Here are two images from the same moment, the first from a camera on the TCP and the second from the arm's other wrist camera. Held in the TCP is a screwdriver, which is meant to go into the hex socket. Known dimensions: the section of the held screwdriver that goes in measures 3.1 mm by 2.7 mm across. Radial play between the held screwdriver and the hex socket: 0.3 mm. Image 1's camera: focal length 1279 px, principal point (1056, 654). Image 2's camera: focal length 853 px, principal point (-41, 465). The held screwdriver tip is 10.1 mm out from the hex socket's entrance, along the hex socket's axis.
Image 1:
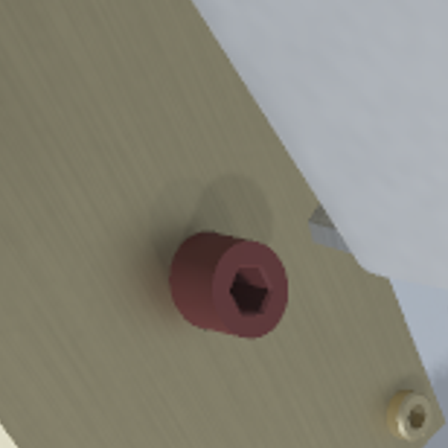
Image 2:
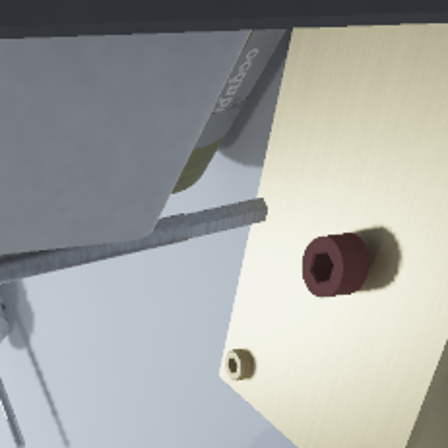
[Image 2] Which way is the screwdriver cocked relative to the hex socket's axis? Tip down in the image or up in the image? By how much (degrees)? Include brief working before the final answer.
Tip at (261, 209)
20 mm back along its center line: (102, 245)
If it were straight, that would be at (103, 229)
The difference has a component of 16.2 px down in the image
At about 9.4 px/mm, that's 16.2 / 9.4 = 1.7 mm
Its rear end leans asin(1.7 / 20) = 5° that way, so its tip points up in the image
Answer: Up, 5°
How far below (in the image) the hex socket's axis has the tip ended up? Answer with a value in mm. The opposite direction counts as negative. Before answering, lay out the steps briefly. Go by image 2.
Tip at (261, 209), hex socket at (321, 267)
Gap along the axis ≈ 10.1 mm
Pushed straight in, it lands at (335, 200)
Its miss has a component of 64.7 px up in the image
Scale that way ≈ 8.54 px/mm
Offset = 64.7 / 8.54 = 7.6 mm
Answer: -7.6
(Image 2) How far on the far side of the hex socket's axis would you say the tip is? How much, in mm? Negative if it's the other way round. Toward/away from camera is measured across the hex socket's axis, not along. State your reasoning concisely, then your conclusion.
Image 2: tip at (261, 209), hex socket at (321, 267)
Image 1: tip at (320, 223), hex socket at (251, 290)
Let g be the gap along the axis, d the offset away from image 2's camera, and s the offset downward in image 2
s ≈ -7.6 mm
In image 2 it looks 5.8 mm out along the axis: 0.78 g + 0.63 d + 0.03 s = 5.8
In image 1 it looks -5.7 mm across the axis (down is positive): 0.92 d + 0.39 s = -5.7
Solving: g = 10.1 mm, d = -3.0 mm
Answer: -3.0
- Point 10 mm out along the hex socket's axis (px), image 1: (365, 315)
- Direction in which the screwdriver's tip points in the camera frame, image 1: [-0.95, -0.29, 0.07]
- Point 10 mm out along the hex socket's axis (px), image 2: (250, 277)
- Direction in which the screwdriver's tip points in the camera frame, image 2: [0.95, -0.26, 0.19]
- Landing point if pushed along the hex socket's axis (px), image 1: (198, 198)
